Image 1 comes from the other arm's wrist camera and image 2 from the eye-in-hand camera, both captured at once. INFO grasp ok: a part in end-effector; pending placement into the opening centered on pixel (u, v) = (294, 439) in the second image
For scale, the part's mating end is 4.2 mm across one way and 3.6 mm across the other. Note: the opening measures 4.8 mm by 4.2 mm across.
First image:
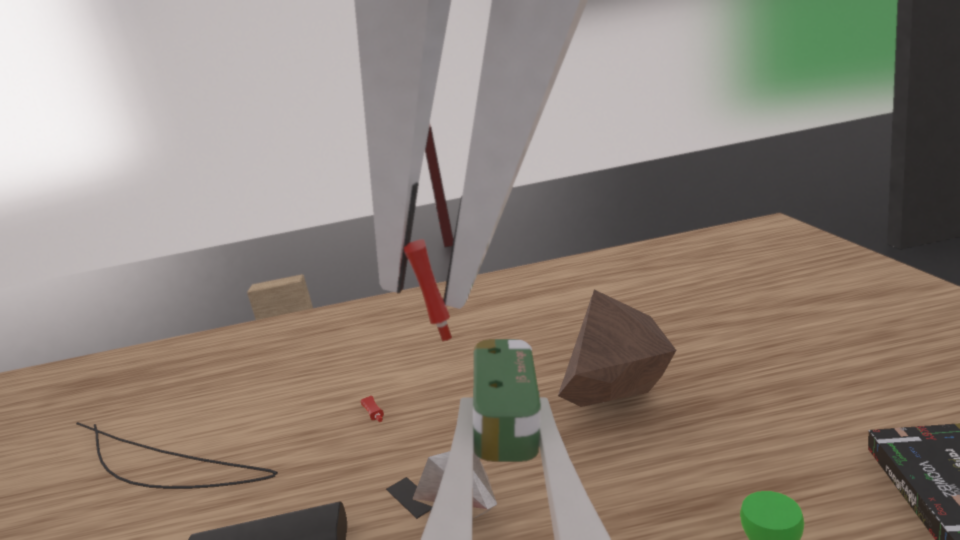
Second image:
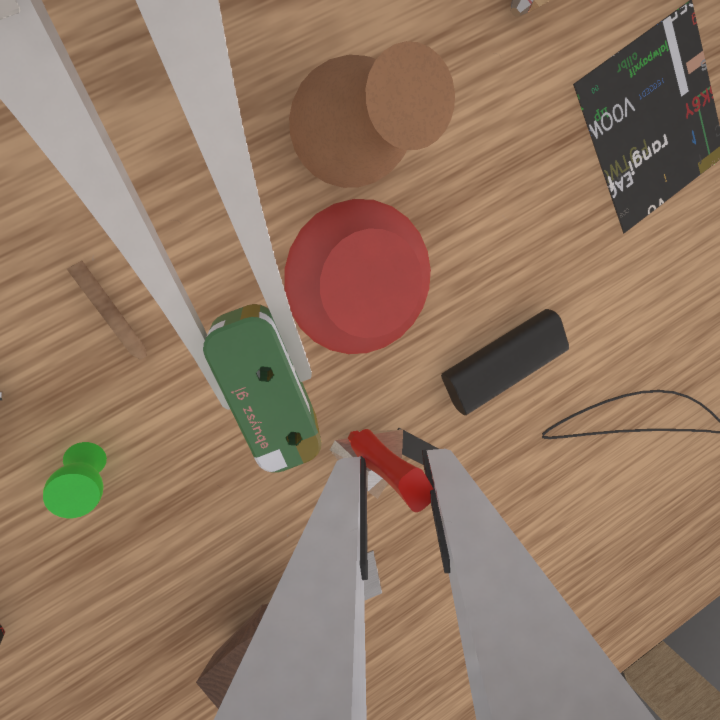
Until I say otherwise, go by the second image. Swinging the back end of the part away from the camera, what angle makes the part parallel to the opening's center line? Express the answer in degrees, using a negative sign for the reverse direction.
3.0

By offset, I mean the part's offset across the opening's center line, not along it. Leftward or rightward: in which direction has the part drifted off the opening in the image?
Rightward

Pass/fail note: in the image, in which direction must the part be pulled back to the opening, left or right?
Left

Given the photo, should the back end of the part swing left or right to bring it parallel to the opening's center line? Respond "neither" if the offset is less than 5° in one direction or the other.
left

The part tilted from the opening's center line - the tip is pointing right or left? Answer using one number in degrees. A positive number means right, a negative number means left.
-16.2

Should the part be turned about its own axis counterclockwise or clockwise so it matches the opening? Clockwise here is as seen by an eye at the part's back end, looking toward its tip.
clockwise

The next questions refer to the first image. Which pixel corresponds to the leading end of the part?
(446, 338)

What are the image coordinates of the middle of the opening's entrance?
(494, 350)

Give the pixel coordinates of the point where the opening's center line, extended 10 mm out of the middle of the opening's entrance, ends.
(494, 322)

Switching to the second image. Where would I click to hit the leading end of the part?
(353, 436)

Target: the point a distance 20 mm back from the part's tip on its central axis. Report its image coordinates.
(387, 465)

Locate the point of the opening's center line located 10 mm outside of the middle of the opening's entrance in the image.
(295, 457)

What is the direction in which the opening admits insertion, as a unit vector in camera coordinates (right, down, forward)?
[-0.16, -0.33, 0.93]

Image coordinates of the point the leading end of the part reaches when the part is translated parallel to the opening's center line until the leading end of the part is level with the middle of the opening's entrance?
(353, 434)

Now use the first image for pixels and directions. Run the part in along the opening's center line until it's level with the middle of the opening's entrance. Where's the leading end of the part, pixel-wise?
(447, 342)

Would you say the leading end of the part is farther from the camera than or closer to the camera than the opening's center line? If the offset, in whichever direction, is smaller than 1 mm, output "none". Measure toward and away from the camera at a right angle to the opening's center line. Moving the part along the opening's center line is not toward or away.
farther

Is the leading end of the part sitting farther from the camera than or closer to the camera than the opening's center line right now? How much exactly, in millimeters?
5.5 mm farther
